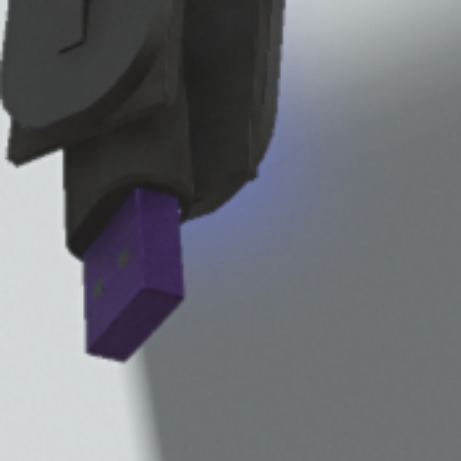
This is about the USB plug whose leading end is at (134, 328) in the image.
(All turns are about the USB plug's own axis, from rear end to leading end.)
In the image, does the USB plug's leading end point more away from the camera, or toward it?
toward

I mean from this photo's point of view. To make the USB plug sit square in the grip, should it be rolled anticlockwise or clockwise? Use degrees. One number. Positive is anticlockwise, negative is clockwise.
-26.5
